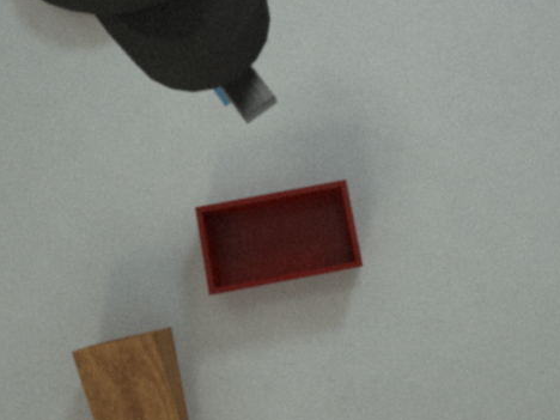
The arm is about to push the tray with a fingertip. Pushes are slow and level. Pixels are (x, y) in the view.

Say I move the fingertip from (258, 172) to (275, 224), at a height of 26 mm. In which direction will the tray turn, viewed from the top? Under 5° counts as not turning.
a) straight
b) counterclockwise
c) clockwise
a
